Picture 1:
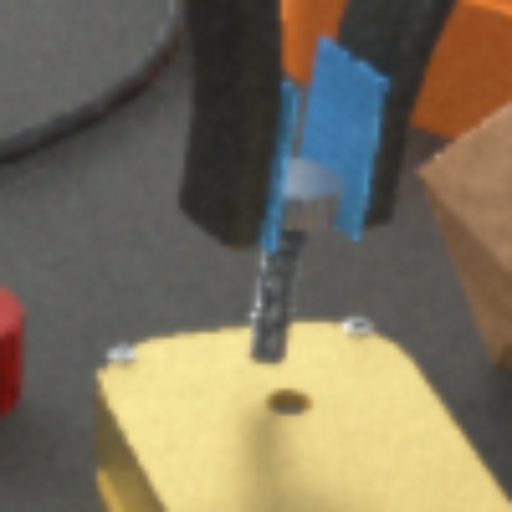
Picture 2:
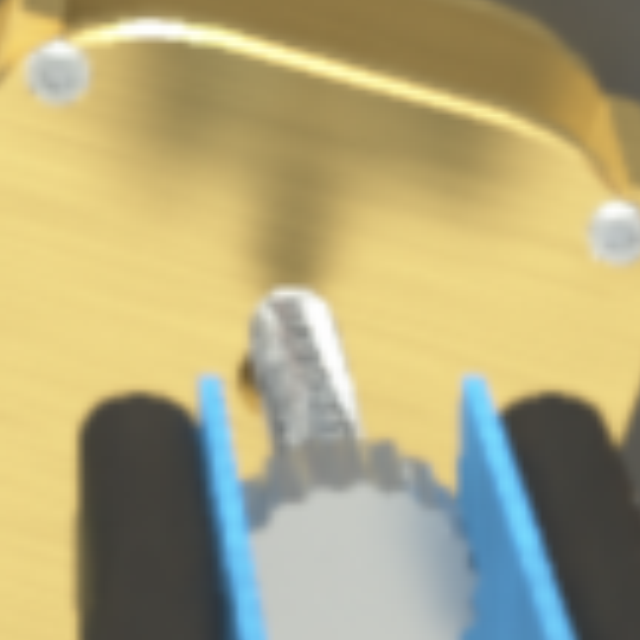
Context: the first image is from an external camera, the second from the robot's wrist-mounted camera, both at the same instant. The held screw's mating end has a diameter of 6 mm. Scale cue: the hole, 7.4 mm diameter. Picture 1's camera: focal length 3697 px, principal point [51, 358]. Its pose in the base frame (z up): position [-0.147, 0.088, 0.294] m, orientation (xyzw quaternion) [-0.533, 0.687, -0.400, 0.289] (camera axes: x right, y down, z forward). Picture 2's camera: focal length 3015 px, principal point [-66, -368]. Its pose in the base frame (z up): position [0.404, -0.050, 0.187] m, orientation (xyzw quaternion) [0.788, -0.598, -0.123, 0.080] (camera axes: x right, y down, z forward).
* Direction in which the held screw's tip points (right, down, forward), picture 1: [-0.11, 0.88, 0.47]
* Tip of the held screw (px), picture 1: [266, 357]
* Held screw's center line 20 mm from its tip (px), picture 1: [285, 240]
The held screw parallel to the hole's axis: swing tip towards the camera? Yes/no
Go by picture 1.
No
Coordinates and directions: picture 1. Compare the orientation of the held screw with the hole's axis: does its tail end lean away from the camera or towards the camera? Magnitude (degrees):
3° away
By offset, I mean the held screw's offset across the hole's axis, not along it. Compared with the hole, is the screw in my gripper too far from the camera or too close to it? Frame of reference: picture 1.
It's too far from the camera.
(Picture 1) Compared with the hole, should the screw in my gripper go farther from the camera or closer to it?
It should go closer to the camera.
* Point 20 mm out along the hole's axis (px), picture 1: [297, 288]
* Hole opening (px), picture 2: [290, 380]
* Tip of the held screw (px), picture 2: [291, 327]
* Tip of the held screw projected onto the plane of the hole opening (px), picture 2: [290, 293]
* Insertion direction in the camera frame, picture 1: [-0.03, 0.86, 0.51]
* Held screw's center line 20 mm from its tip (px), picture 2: [329, 492]
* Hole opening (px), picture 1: [289, 402]
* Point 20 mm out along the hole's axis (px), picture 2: [295, 544]
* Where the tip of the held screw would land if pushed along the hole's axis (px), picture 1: [264, 382]
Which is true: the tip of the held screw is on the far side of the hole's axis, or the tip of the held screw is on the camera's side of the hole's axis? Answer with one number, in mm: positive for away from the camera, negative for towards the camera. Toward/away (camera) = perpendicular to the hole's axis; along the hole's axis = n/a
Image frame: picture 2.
-7
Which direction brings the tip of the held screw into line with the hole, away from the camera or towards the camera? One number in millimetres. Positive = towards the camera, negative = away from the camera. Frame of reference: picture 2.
-7
